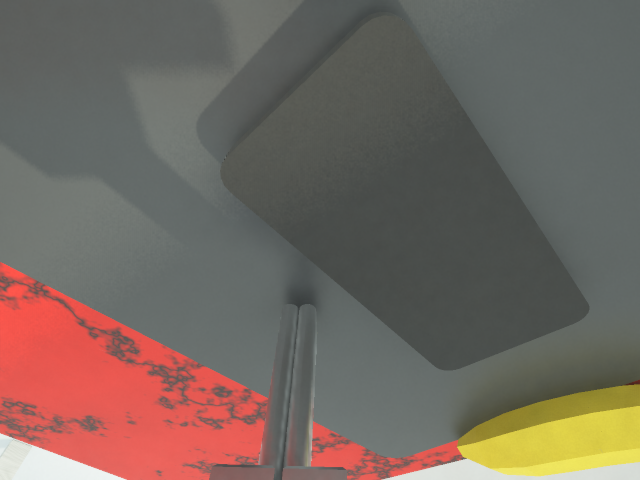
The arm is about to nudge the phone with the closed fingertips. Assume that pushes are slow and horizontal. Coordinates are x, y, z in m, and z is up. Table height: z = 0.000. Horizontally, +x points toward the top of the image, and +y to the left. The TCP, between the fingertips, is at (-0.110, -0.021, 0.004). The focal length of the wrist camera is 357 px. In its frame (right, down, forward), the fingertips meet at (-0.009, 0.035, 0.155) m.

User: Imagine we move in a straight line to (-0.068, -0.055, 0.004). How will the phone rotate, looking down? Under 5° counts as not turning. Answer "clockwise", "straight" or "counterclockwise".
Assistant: clockwise

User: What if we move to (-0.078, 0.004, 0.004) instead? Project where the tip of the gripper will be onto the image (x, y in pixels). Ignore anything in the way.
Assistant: (230, 263)

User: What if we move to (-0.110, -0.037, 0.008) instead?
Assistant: (335, 326)
